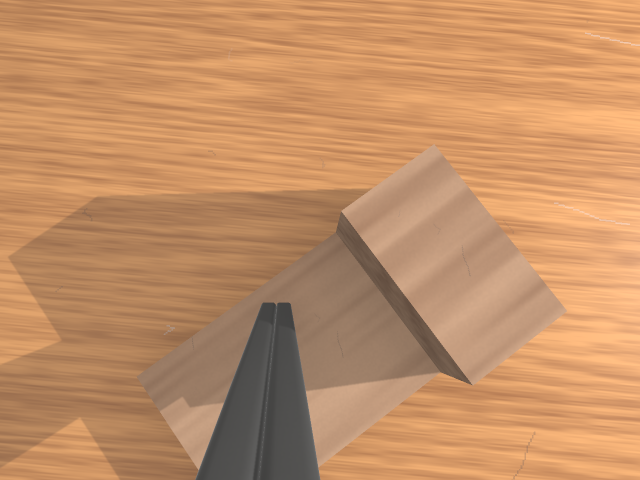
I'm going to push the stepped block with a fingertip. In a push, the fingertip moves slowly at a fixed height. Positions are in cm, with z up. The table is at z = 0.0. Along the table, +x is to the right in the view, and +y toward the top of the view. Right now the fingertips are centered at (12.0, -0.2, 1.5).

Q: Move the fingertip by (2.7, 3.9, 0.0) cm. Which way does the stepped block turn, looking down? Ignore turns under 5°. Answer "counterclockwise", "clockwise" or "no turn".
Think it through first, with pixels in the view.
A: The push goes from (277, 315) to (371, 179).
In the view, it goes mostly up.
The center of mass is at (372, 312).
The push's line passes left of the center of mass.
Pushing up, left of the center of mass, turns it clockwise.
Answer: clockwise

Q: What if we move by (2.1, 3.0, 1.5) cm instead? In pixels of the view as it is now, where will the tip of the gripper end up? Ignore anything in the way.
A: (357, 198)

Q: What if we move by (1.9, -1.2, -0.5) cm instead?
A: (343, 357)
